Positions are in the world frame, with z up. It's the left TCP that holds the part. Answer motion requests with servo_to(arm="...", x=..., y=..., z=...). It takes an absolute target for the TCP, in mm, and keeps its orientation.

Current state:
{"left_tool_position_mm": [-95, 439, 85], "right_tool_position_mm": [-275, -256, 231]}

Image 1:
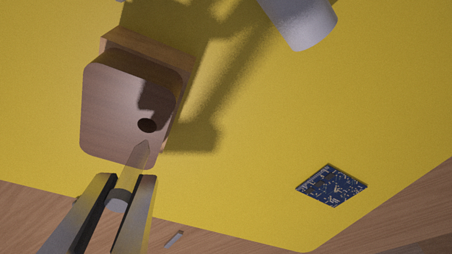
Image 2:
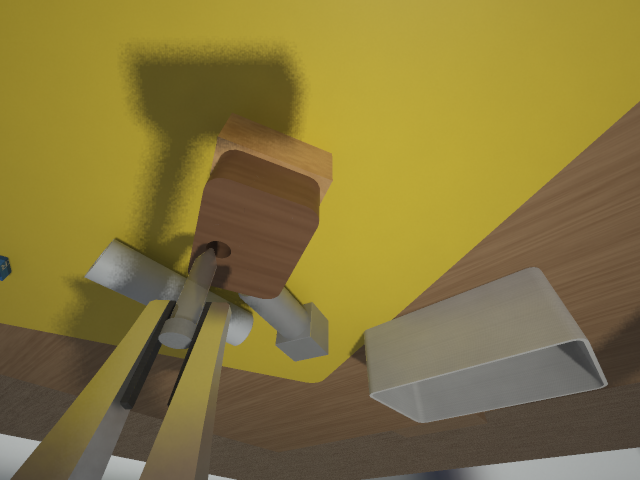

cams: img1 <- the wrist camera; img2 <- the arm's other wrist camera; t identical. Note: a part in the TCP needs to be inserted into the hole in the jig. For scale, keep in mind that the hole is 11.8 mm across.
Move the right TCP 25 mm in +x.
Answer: servo_to(arm="right", x=-250, y=-256, z=231)
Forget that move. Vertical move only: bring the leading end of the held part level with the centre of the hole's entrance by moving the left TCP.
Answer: servo_to(arm="left", x=-95, y=439, z=78)
